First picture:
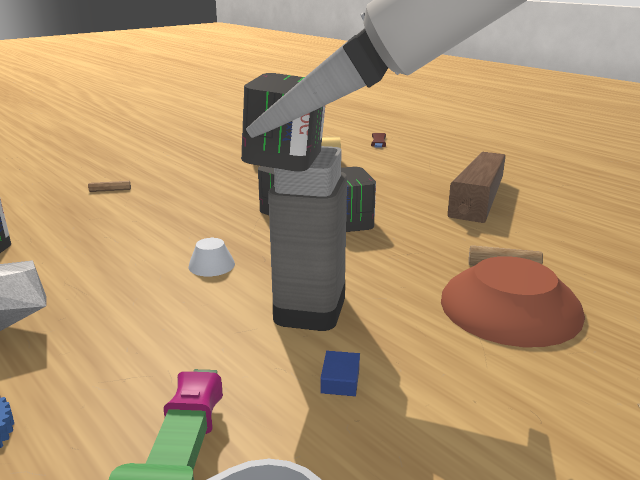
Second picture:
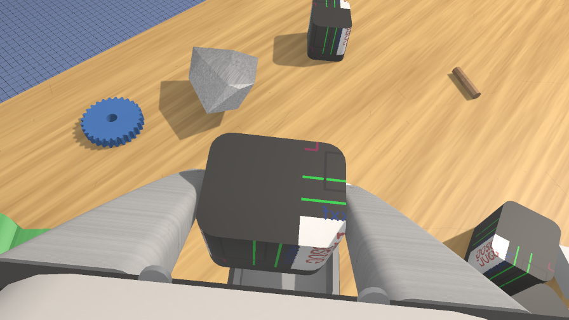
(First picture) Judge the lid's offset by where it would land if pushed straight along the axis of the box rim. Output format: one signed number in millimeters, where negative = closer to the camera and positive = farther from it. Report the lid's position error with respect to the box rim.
-4.7
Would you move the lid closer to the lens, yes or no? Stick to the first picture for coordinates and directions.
No
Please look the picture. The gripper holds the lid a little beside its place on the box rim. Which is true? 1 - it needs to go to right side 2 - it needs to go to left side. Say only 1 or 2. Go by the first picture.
1
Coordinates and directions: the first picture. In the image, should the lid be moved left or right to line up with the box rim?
Right
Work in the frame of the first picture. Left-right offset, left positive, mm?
13.0 mm
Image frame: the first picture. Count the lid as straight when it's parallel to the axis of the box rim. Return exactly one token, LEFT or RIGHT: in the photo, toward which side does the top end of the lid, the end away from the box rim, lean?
RIGHT
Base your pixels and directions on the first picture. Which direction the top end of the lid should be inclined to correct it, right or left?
It should be inclined to the left.
